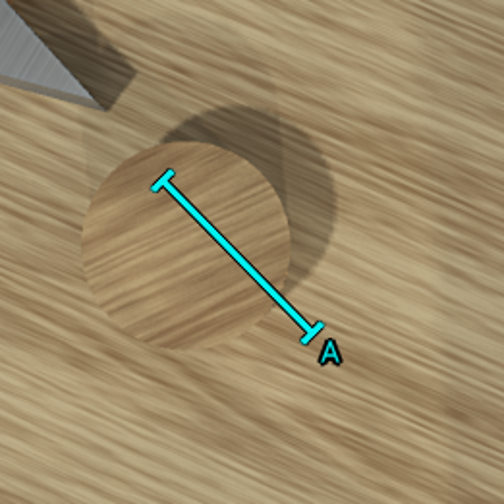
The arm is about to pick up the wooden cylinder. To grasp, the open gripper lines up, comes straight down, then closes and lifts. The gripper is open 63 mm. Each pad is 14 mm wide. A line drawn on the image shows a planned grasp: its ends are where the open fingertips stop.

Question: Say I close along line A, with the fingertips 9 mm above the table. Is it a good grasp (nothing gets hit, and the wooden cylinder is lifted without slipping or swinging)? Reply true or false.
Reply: false
